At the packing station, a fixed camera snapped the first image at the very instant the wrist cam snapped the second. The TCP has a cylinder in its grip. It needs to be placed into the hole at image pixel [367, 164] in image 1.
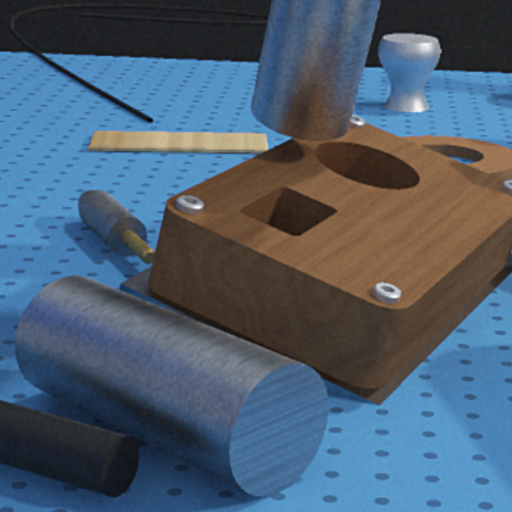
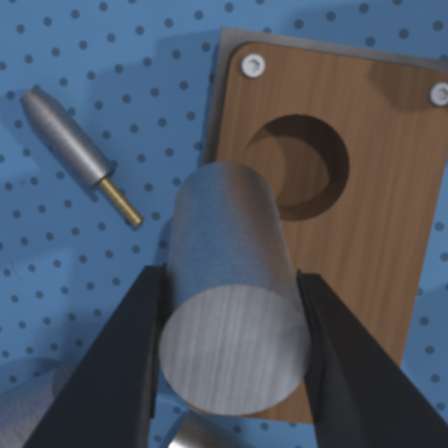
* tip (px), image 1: (299, 116)
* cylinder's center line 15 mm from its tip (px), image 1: (312, 61)
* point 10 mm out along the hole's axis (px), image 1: (378, 128)
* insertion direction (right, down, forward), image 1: [-0.27, 0.85, 0.46]
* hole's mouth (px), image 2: (295, 168)
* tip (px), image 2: (225, 209)
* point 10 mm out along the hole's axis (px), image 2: (301, 177)
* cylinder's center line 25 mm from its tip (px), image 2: (228, 254)
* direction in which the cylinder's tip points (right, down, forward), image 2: [-0.05, -0.36, 0.93]
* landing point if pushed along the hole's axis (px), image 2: (223, 200)
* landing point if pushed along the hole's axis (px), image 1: (291, 149)
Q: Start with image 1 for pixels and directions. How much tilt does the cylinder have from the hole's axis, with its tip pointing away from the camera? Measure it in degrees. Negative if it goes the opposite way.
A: 7
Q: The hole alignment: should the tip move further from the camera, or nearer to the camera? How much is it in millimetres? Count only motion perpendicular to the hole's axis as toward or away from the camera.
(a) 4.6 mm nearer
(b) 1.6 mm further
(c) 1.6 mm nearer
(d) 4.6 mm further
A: d
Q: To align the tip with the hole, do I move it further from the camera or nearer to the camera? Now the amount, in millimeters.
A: 4.6 mm further
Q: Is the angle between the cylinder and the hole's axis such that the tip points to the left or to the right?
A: right
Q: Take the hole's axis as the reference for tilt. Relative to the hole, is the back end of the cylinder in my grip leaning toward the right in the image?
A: No
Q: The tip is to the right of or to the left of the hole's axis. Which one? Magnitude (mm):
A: 19.7 mm left
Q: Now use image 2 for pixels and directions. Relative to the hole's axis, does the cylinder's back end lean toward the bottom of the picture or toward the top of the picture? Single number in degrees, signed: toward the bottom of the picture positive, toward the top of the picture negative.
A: 7
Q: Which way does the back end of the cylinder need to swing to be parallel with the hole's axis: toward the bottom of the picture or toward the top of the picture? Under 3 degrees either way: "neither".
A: up
